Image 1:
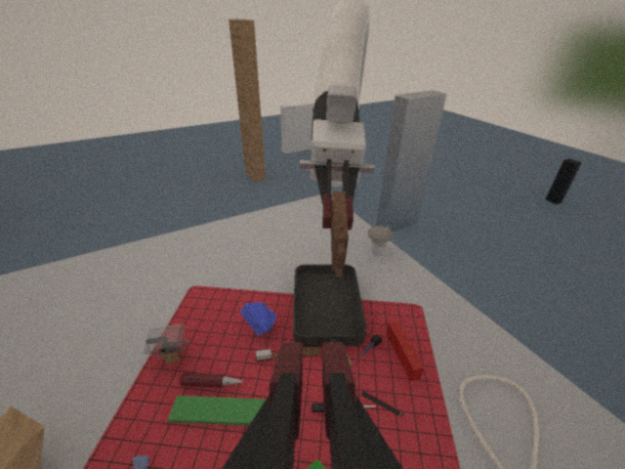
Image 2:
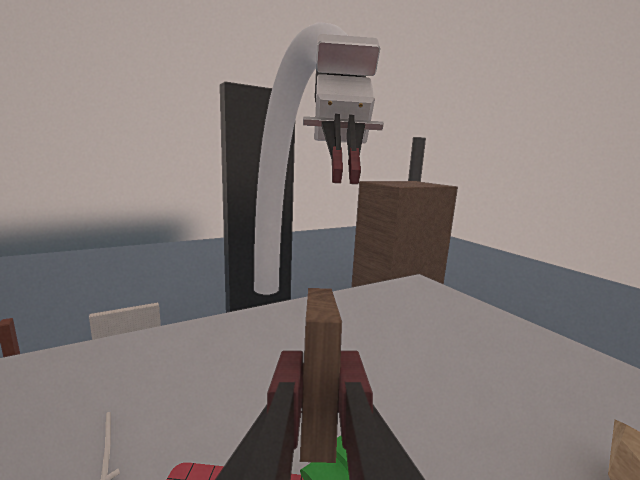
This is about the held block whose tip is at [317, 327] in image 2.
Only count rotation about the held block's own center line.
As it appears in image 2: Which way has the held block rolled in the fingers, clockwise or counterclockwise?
clockwise
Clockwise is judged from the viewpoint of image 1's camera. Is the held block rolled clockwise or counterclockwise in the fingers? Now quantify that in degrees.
2 deg counterclockwise
